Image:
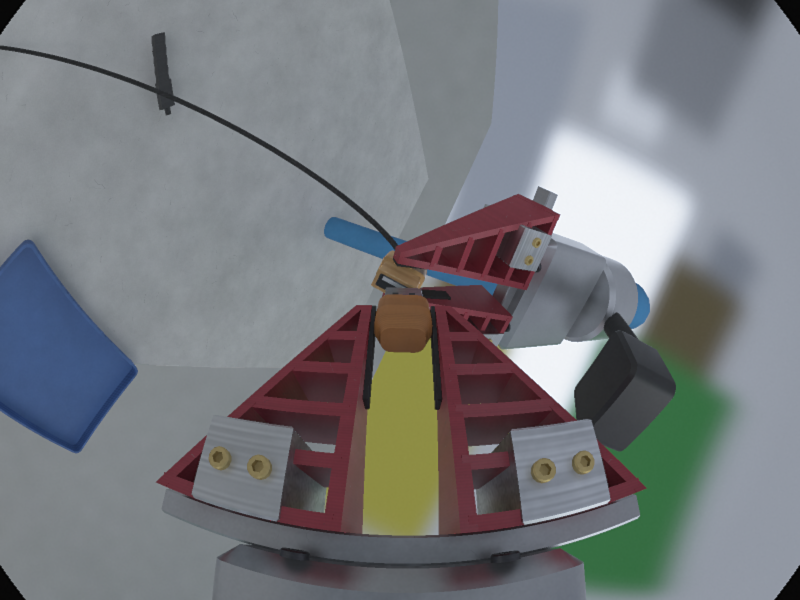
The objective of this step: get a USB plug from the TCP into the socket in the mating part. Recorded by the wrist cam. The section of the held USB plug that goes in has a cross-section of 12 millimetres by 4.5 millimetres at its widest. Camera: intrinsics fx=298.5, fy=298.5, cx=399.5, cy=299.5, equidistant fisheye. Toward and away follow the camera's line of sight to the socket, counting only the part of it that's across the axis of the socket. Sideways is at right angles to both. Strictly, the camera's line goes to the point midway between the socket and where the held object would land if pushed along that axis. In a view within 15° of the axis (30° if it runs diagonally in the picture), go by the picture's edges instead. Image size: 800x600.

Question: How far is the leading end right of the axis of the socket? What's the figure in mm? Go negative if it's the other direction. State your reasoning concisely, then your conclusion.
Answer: Leading end at [403, 293], socket at [393, 287]
Gap along the axis ≈ 1.0 mm
Pushed straight in, it lands at [404, 292]
Its miss has a component of 11.7 px right
Scale that way ≈ 2.92 px/mm
Offset = 11.7 / 2.92 = 4.0 mm
Answer: 4.0
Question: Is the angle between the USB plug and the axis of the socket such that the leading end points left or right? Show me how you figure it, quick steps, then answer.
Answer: Leading end at [403, 293]
30 mm back along its center line: [403, 338]
If it were straight, that would be at [384, 334]
The difference has a component of 18.5 px right
At about 4.03 px/mm, that's 18.5 / 4.03 = 4.6 mm
Its tail end leans asin(4.6 / 30) = 9° that way, so its leading end points left
Answer: left
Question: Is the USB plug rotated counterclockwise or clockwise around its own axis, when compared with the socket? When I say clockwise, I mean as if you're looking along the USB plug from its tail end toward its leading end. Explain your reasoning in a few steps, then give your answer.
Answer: Across its leading end, its midline runs from [385, 293] to [421, 294]
Matched to the socket, that would run from [387, 286] to [419, 301]
So it's rolled about 25° counterclockwise
Answer: counterclockwise
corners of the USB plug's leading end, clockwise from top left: [385, 287], [421, 288], [420, 300], [385, 299]
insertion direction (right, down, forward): [0.17, -0.35, 0.92]
